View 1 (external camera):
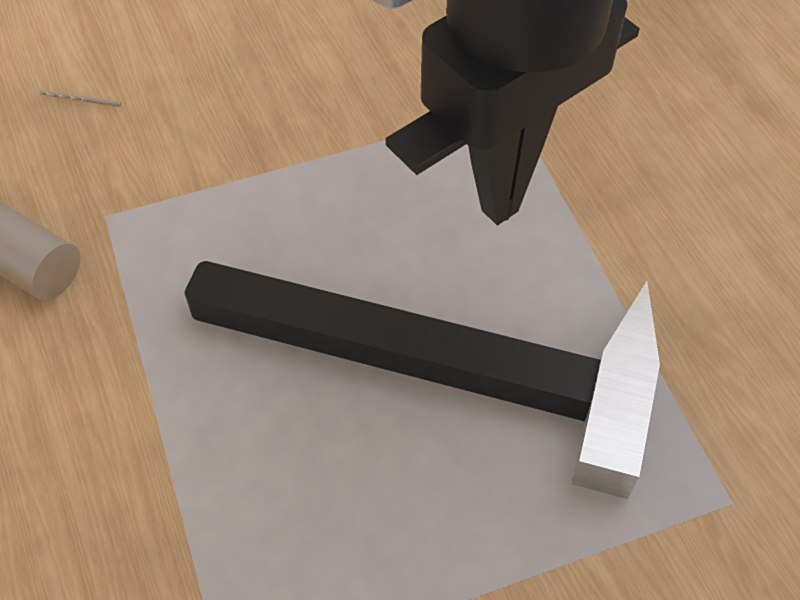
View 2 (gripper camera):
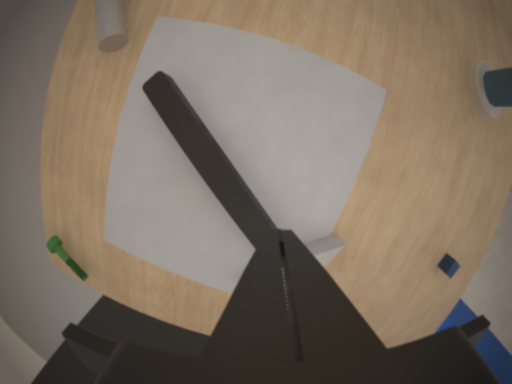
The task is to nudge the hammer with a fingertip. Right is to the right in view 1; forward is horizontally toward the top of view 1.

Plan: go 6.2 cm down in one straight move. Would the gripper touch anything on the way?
No
